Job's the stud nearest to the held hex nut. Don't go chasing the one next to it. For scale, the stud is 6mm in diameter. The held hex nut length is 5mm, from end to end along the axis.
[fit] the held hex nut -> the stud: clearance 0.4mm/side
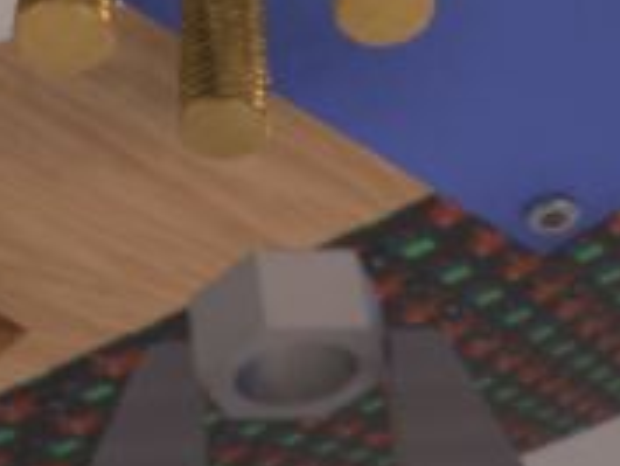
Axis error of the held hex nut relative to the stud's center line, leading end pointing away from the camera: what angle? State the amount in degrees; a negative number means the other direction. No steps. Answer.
-2
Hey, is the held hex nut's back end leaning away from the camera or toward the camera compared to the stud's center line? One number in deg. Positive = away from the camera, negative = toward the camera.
2
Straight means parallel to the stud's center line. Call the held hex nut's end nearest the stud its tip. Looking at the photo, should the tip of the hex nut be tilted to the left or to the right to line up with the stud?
To the right.
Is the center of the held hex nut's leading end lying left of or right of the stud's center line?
Right
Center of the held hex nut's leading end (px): (284, 294)
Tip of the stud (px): (224, 132)
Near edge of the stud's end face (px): (222, 102)
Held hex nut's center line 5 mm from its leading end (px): (297, 373)
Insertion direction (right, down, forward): [-0.05, -0.72, 0.70]
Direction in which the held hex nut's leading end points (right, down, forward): [-0.15, -0.73, 0.67]
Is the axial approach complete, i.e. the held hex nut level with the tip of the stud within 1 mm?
No
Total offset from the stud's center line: 3 mm
